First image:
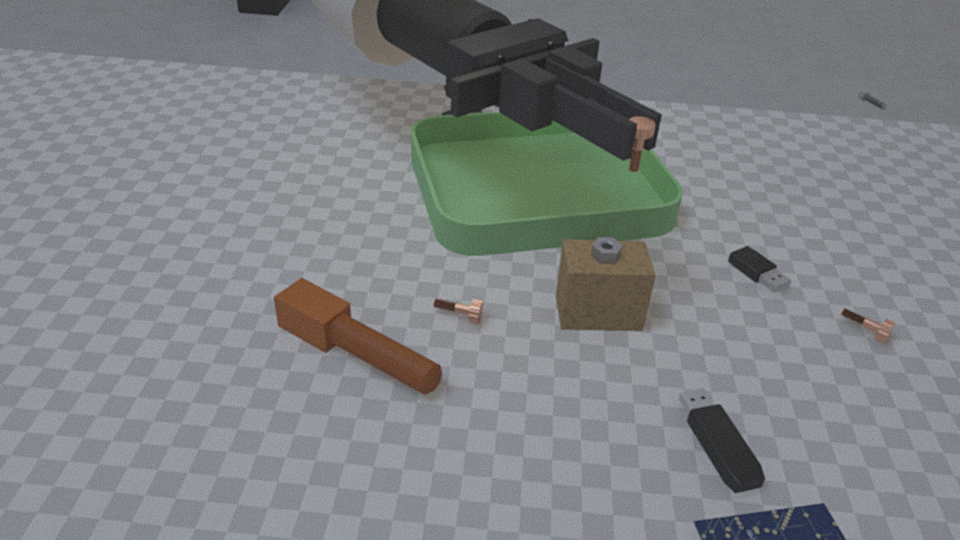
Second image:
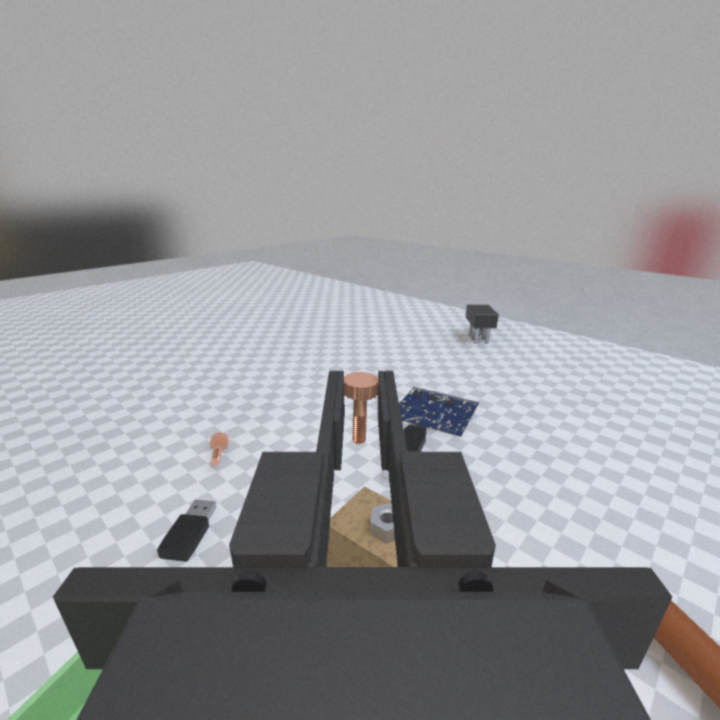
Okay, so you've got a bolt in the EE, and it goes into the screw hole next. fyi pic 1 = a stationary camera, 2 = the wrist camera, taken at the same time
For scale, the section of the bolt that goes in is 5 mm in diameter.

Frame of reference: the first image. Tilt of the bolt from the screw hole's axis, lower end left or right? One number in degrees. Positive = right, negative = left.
1

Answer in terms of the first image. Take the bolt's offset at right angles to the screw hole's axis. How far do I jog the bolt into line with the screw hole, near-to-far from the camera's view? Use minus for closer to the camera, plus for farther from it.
-10.0 mm

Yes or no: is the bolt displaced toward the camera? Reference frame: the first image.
No

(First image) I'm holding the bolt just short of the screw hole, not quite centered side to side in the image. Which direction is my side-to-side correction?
Leftward.

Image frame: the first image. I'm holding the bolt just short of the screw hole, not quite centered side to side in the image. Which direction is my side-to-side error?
Rightward.

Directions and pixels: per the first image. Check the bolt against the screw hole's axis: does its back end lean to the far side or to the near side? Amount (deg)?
2° to the near side

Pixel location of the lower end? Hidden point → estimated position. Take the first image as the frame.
(633, 169)

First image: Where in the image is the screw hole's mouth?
(607, 245)

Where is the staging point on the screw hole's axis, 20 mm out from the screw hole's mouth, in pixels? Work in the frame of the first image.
(613, 210)

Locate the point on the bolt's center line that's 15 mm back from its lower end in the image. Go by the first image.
(638, 141)

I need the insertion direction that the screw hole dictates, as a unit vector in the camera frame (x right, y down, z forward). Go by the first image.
[-0.05, 0.78, 0.62]

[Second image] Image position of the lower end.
(359, 440)

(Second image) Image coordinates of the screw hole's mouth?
(387, 516)

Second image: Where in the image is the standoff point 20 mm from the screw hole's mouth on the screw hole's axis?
(389, 476)

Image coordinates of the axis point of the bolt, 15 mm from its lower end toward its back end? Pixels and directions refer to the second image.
(360, 403)

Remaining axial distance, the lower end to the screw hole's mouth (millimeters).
37.5 mm

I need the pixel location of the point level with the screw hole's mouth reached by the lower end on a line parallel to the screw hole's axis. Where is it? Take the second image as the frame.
(359, 519)

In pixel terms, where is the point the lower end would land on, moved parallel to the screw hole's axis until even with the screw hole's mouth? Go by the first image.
(621, 235)

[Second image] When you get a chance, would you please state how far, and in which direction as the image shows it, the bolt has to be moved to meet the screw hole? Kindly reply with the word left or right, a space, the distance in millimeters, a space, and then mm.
right 11.2 mm

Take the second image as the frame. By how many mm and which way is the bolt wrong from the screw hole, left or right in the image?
11.2 mm left

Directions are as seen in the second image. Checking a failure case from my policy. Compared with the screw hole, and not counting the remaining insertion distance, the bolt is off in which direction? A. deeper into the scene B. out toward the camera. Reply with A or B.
B

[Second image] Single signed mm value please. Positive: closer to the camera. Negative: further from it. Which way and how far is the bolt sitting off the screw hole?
2.2
